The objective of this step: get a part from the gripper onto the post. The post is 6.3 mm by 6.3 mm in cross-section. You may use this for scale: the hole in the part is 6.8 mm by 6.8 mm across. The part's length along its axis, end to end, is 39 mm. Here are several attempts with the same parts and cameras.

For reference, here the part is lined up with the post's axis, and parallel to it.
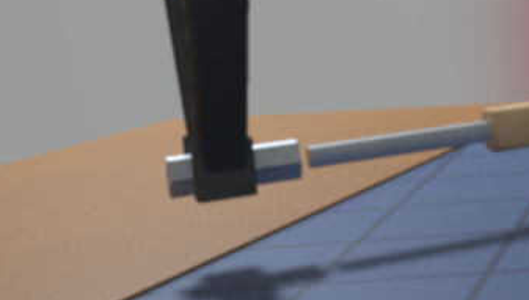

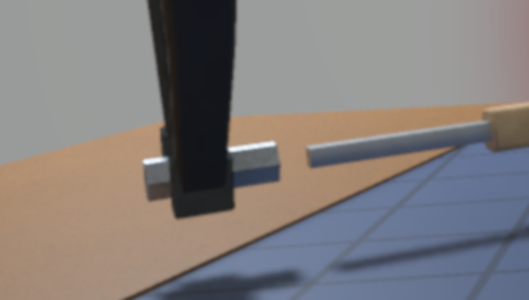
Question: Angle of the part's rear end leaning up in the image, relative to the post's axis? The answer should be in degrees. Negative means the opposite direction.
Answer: 0

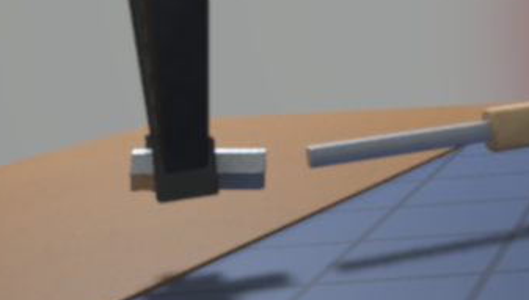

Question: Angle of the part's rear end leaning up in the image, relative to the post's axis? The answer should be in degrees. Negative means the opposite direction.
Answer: 8

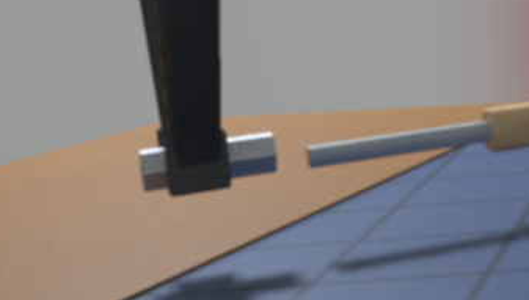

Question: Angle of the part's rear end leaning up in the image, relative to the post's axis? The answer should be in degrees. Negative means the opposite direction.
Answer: 0

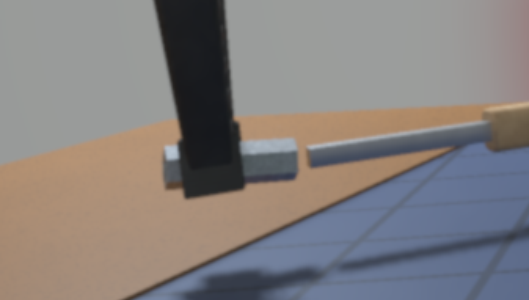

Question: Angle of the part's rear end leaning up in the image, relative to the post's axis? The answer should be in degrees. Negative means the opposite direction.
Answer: 4

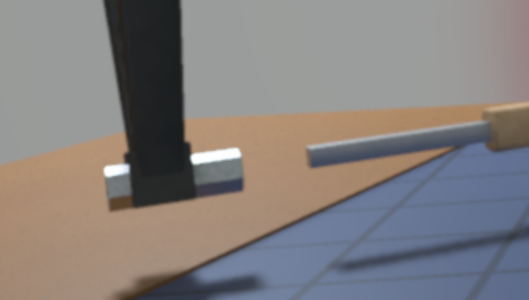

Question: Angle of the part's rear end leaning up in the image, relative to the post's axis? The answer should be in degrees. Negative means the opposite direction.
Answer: 0

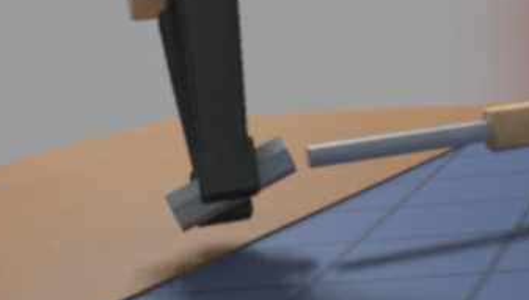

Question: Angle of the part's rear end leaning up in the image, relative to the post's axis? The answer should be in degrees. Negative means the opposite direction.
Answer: -20

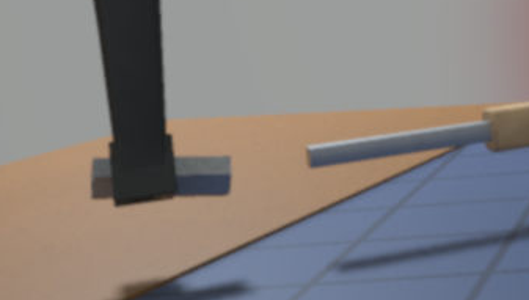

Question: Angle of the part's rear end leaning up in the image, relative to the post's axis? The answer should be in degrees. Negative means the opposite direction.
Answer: 7
